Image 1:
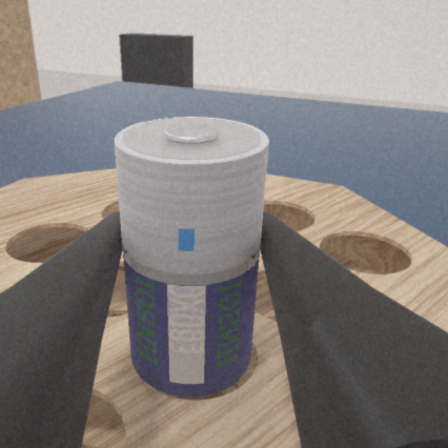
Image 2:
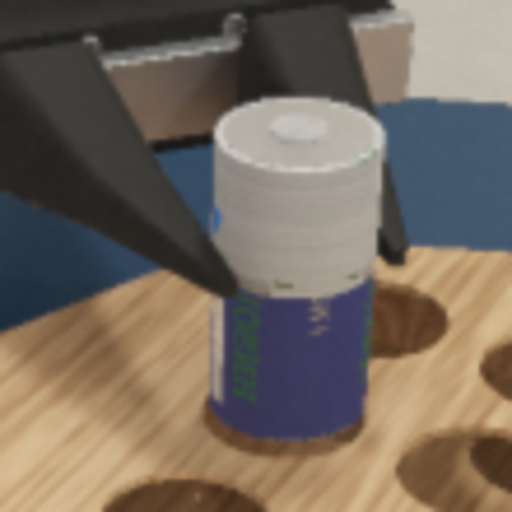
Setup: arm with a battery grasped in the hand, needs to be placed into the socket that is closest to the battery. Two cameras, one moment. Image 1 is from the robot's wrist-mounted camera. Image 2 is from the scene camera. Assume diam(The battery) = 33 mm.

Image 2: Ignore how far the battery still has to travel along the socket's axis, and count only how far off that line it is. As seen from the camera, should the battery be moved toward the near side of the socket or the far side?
near
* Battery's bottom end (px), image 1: (191, 351)
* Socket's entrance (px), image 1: (195, 352)
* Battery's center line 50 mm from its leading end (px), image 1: (191, 183)
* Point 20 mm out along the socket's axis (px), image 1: (195, 293)
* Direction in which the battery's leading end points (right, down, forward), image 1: [0.00, 0.88, 0.48]
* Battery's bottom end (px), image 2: (287, 401)
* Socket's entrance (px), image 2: (283, 413)
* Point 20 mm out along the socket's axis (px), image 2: (288, 330)
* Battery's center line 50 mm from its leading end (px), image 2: (297, 184)
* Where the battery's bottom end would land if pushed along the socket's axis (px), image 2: (286, 408)
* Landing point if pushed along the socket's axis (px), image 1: (191, 356)
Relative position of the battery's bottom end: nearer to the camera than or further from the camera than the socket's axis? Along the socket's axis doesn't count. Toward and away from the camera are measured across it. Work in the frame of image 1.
Nearer
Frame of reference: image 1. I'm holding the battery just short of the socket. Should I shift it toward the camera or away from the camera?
I should shift it away from the camera.
